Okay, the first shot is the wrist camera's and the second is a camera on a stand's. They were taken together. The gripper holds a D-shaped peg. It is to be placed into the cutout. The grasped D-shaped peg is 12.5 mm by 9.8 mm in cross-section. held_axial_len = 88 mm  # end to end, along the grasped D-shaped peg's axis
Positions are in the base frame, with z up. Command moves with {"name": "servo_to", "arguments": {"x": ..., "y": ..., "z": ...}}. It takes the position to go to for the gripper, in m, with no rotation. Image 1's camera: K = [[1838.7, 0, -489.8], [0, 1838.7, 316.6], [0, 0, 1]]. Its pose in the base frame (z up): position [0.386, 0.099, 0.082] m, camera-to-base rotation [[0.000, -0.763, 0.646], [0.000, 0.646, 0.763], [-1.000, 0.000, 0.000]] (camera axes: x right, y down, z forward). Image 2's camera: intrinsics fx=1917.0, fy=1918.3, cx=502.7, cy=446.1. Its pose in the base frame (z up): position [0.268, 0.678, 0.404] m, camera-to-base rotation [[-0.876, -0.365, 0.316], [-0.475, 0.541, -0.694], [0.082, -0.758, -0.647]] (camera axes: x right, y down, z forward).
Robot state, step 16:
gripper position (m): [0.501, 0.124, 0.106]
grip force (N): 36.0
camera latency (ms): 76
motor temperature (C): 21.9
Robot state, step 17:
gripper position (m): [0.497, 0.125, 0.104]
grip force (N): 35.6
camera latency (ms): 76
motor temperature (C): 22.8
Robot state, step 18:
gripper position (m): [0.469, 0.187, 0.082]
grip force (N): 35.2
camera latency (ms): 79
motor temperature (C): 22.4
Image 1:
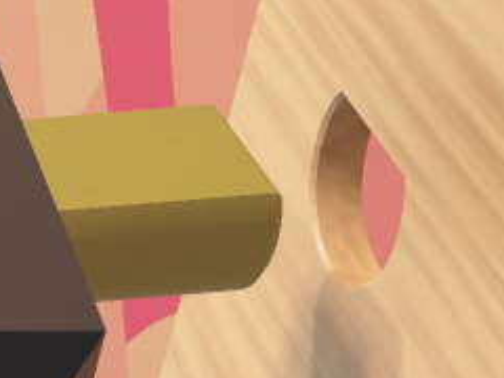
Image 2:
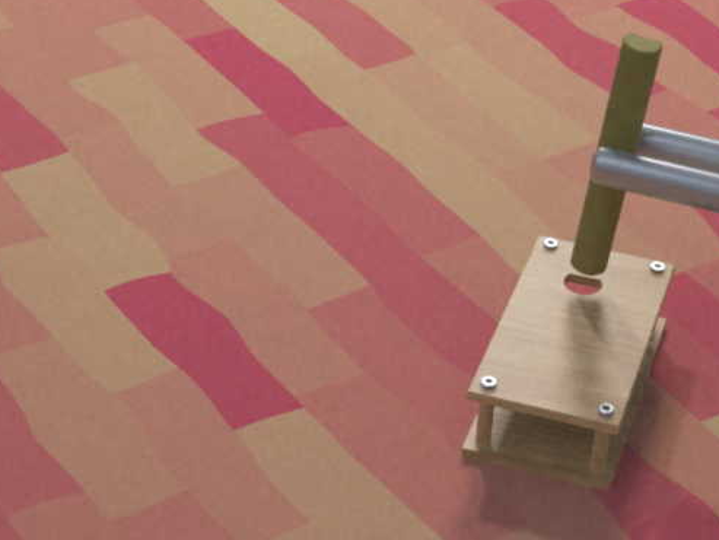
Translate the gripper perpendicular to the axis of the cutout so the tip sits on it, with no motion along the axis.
{"name": "servo_to", "arguments": {"x": 0.470, "y": 0.187, "z": 0.082}}

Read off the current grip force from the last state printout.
35.2 N
